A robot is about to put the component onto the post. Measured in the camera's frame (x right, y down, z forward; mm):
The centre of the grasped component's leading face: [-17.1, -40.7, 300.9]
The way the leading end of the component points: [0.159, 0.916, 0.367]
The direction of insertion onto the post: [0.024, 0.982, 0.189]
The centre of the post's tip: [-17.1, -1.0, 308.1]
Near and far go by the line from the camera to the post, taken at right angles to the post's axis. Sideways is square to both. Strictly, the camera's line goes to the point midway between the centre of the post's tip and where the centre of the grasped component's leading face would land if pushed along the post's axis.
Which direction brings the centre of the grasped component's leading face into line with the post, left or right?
left

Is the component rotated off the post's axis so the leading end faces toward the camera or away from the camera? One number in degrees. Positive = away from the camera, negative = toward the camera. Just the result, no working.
+10

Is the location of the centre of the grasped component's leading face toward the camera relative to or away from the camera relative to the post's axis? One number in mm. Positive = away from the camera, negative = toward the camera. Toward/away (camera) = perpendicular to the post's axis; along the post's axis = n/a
+0.4

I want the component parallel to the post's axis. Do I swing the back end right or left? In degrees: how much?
right, 8 degrees
